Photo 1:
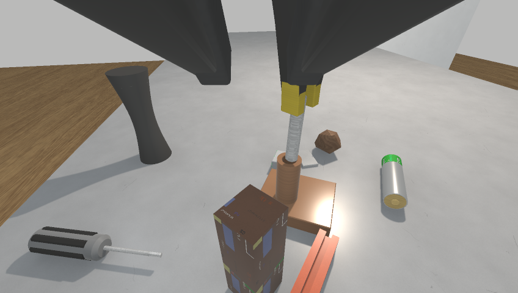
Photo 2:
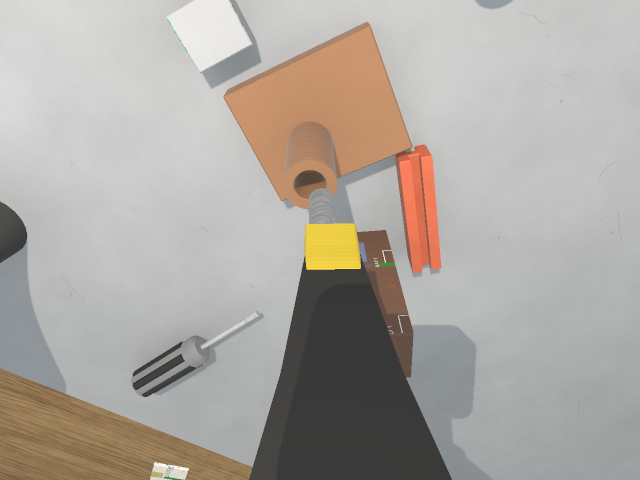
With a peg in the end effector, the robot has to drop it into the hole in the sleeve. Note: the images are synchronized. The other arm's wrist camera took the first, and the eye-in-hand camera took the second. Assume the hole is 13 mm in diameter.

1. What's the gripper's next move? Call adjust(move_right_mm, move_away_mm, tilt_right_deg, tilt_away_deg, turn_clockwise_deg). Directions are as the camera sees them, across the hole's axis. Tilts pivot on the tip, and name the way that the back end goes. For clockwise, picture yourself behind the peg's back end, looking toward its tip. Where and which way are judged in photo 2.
adjust(-4.4, -3.8, 0, 4, 0)
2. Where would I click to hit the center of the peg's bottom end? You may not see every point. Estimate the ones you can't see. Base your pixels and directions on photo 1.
(291, 159)
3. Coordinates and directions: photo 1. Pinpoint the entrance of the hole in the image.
(289, 159)
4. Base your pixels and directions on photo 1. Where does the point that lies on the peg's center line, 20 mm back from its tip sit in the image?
(293, 138)
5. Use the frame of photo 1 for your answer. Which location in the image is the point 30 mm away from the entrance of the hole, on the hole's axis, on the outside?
(291, 129)
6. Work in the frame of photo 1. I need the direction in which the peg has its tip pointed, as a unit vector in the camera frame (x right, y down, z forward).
[-0.03, 0.85, 0.52]
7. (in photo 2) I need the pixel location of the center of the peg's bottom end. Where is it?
(321, 199)
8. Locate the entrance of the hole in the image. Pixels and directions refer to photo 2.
(310, 185)
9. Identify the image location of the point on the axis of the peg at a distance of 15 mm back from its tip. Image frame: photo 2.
(322, 216)
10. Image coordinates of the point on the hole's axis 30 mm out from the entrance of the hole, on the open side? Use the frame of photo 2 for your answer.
(310, 224)
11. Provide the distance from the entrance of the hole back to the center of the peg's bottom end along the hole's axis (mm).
4
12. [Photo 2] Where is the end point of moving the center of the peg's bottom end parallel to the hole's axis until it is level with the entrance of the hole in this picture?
(321, 194)
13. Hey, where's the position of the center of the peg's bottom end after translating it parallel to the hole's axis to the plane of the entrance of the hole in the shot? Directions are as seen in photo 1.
(290, 163)
